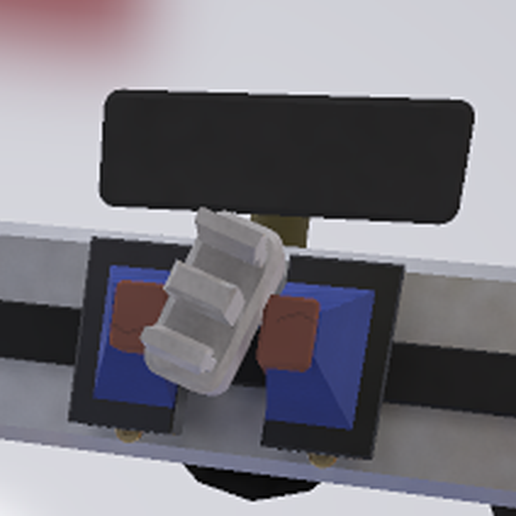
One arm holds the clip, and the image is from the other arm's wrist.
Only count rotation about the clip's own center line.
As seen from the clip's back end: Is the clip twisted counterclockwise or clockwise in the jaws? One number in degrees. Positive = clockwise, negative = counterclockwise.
-18
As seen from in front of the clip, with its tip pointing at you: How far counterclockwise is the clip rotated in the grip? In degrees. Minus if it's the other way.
-18
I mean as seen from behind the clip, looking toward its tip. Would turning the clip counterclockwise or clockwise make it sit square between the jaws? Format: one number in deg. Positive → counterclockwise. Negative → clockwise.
-18
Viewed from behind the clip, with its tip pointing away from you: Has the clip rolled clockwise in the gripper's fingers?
No
